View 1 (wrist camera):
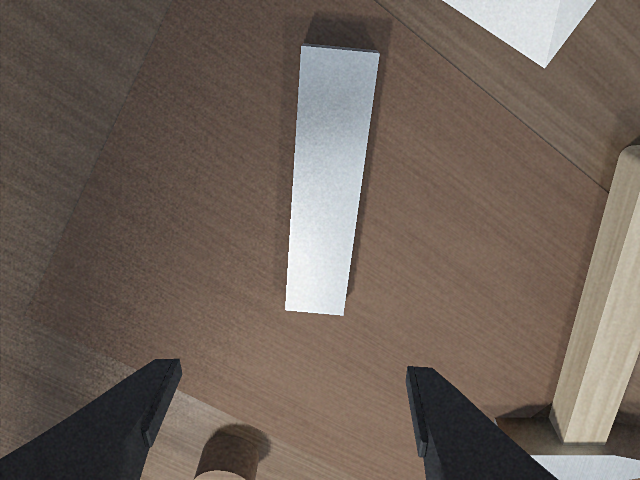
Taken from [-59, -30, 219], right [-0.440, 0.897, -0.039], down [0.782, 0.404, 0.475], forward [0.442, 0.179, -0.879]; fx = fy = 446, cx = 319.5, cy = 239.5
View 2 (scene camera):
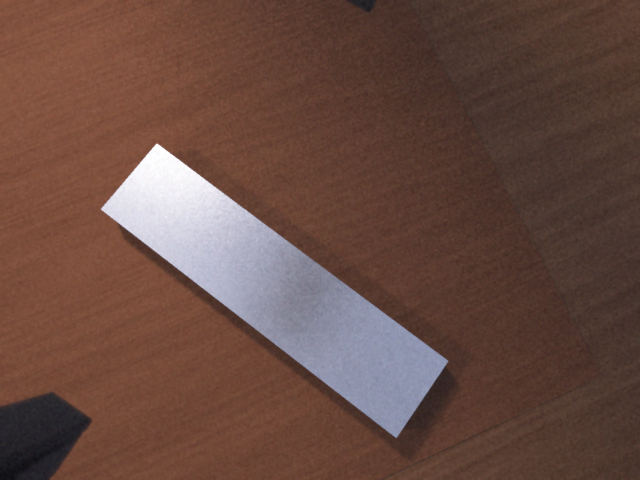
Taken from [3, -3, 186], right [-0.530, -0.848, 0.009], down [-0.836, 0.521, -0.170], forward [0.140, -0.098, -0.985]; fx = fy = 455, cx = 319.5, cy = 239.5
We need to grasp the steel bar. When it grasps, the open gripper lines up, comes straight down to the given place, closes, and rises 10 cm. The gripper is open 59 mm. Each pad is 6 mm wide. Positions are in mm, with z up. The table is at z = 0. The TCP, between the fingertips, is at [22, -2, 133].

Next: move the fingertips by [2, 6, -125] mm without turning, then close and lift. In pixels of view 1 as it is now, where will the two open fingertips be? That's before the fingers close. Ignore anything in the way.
[267, 195] and [381, 198]

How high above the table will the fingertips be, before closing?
7 mm

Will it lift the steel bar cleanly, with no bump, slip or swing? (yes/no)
yes
